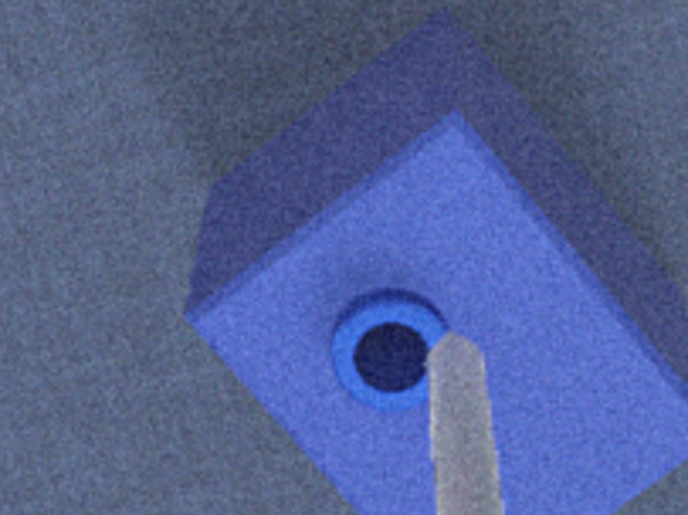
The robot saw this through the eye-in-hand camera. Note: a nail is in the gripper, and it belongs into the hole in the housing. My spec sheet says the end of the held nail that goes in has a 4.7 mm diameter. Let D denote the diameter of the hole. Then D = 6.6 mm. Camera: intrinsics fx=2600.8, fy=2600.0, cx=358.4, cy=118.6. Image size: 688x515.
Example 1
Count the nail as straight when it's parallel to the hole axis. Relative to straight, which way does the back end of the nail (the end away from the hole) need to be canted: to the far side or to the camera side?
Far side

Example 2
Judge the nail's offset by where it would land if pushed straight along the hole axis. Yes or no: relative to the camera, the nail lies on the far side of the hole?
No

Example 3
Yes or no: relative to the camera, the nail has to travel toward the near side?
No

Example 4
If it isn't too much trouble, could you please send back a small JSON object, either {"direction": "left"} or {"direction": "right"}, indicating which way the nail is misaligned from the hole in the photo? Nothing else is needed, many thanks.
{"direction": "right"}

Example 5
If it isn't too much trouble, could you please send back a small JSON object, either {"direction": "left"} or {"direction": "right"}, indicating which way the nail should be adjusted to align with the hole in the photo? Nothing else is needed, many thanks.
{"direction": "left"}
